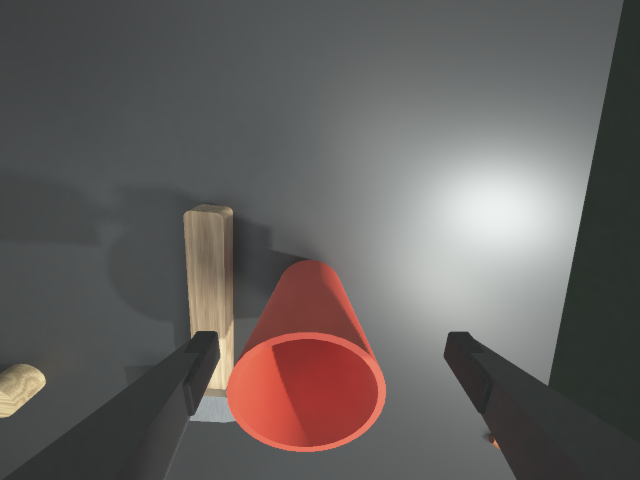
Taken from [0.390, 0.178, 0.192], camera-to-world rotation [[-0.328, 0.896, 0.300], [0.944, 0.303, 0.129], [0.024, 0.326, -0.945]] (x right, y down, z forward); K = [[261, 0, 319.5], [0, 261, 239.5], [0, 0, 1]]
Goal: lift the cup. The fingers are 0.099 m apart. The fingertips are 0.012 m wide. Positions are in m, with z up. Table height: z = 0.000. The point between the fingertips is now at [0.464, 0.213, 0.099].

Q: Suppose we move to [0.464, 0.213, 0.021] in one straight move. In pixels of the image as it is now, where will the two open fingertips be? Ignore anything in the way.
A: [256, 267] and [393, 268]

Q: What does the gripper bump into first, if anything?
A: The cup

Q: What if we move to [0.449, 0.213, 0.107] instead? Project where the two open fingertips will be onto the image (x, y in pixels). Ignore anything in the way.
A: [220, 329] and [472, 329]

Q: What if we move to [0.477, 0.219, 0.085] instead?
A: [236, 349] and [430, 349]
